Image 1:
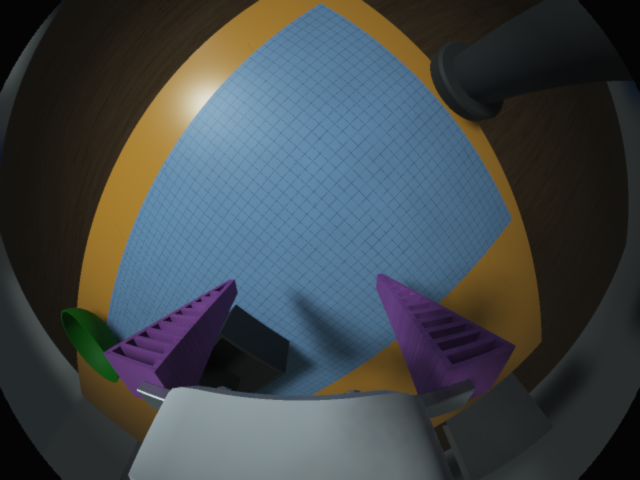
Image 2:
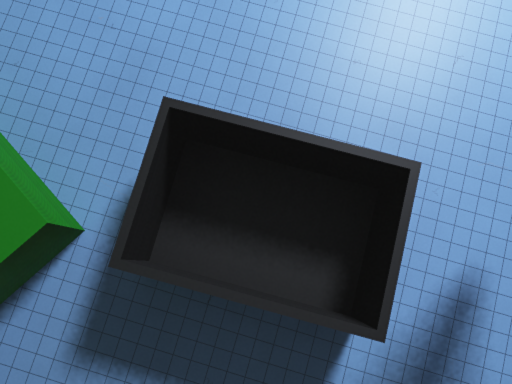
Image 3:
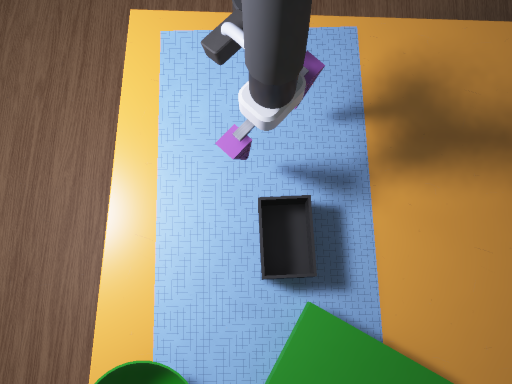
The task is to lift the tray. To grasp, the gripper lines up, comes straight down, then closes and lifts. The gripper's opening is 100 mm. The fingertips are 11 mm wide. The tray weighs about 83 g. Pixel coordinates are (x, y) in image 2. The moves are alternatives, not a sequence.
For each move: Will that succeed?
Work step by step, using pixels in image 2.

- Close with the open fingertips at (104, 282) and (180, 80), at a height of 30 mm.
Way in: clear.
The fingers overlap it by 19 mm from their tips.
Width at the pads: 74 mm
Once gripped, the pads press on it head-on.
Weight: about 83 g
Center of mass: (266, 221), 57 mm horizontally from the middle of where it's gripped
The pads can hold that.
Answer: Yes

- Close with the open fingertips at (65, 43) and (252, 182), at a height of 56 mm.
Way in: clear.
Between the pads: nothing. They close 6 mm short of it.
Answer: No

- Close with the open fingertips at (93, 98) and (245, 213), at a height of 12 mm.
Way in: clear.
The fingers overlap it by 37 mm from their tips.
Width at the pads: 11 mm
Once gripped, the pads press on it head-on.
Weight: about 83 g
Center of mass: (266, 221), 58 mm horizontally from the middle of where it's gripped
The pads can hold that.
Answer: Yes

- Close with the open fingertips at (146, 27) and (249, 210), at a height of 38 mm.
Way in: clear.
The fingers overlap it by 11 mm from their tips.
Width at the pads: 18 mm
Once gripped, the pads press on it head-on.
Weight: about 83 g
Center of mass: (266, 221), 54 mm horizontally from the middle of where it's gripped
The pads can hold that.
Answer: Yes

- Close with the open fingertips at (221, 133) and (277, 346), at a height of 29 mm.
Way in: a finger hits the tray at (202, 112).
Answer: No

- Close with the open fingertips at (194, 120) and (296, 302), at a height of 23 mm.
Way in: a finger hits the tray at (174, 105).
Answer: No
